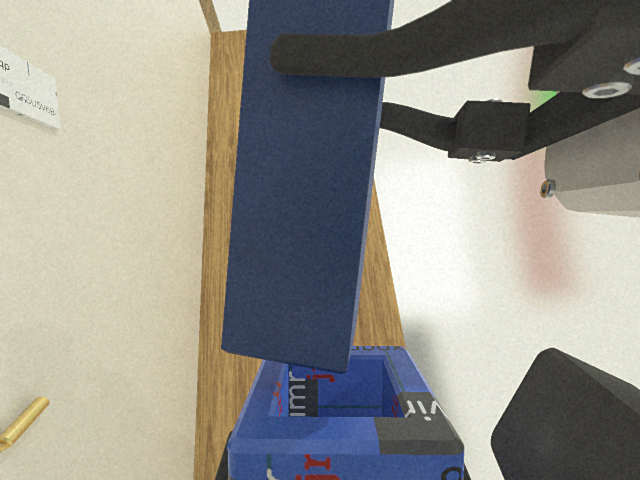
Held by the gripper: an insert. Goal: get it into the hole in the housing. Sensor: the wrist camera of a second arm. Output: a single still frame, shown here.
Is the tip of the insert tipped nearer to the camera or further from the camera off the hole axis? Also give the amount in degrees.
further, 0.4 deg
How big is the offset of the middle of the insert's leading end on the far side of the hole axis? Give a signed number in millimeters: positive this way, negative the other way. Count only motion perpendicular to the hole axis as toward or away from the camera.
+0.5
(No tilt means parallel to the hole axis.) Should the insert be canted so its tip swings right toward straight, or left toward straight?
Right
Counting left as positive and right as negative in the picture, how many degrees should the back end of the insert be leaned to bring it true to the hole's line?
6.2°
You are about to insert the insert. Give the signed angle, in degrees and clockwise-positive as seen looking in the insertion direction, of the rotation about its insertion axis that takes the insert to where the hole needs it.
-9.2°
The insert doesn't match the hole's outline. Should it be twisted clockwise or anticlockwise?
anticlockwise
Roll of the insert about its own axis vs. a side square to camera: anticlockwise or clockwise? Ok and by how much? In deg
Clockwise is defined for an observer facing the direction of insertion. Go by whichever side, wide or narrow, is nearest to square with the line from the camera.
clockwise, 11.8 deg
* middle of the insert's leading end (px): (297, 341)
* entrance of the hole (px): (336, 380)
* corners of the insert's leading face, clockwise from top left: (228, 353), (266, 318), (351, 332), (340, 374)
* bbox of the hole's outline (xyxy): [273, 356, 405, 414]
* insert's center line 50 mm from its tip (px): (317, 138)
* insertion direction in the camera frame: [0.00, 1.00, 0.08]
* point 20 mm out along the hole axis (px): (336, 302)
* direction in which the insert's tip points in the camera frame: [-0.10, 0.99, 0.09]
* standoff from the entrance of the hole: 10.0 mm
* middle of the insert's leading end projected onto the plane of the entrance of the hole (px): (297, 379)
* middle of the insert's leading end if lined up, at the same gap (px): (336, 341)
